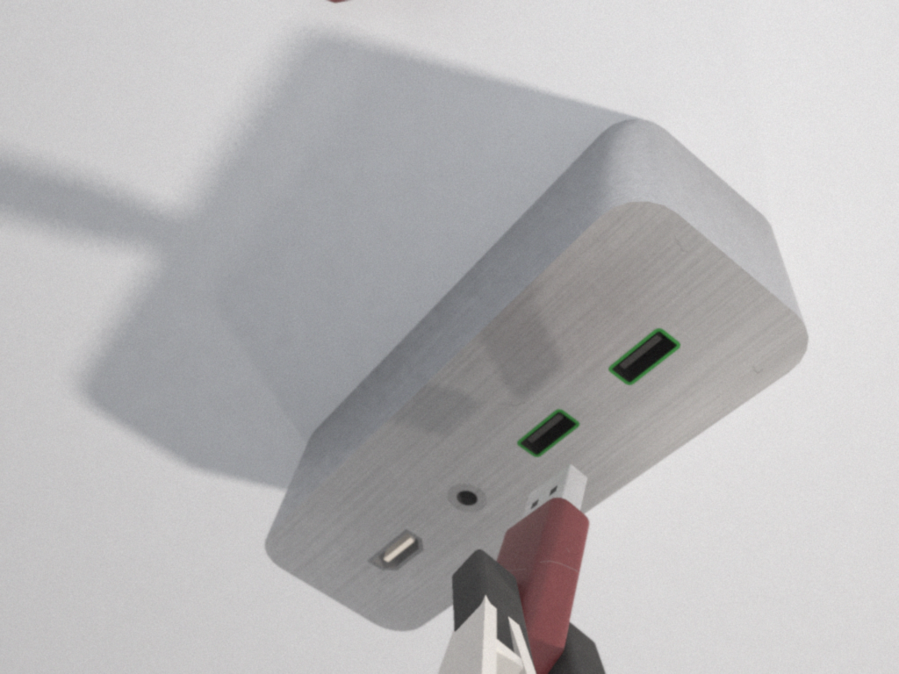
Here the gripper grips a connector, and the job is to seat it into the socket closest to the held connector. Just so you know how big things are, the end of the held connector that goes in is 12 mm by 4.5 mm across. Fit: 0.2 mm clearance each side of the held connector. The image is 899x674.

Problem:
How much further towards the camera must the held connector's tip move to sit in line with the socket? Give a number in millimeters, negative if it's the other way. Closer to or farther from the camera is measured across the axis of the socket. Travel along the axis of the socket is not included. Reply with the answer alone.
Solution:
2.1

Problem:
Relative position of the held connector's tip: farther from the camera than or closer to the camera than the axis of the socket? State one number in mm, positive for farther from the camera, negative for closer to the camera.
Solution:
2.1

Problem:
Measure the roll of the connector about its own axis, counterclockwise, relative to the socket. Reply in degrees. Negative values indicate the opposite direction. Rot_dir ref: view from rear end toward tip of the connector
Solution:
0

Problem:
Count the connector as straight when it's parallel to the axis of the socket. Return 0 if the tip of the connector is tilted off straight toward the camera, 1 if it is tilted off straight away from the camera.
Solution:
1

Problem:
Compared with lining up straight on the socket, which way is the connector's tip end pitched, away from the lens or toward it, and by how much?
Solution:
Away from the lens, 5°

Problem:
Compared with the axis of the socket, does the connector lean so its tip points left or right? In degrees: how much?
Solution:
7° right

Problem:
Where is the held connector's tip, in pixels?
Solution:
(558, 485)

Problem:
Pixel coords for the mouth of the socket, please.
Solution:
(547, 433)

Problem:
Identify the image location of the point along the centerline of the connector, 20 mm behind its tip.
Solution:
(538, 559)

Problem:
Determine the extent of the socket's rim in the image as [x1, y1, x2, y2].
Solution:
[519, 410, 577, 455]

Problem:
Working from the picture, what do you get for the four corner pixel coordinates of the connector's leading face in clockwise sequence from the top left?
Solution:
(529, 493), (570, 462), (588, 477), (546, 507)

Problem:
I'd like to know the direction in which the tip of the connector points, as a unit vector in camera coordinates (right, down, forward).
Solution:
[0.28, -0.49, 0.83]

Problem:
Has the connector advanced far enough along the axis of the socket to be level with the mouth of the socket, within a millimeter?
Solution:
No

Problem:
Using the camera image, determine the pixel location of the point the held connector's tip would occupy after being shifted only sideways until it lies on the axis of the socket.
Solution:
(544, 476)

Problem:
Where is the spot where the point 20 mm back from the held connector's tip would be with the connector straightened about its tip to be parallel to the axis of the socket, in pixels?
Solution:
(552, 568)

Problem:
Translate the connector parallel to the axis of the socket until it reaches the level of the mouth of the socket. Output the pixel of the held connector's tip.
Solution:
(561, 442)
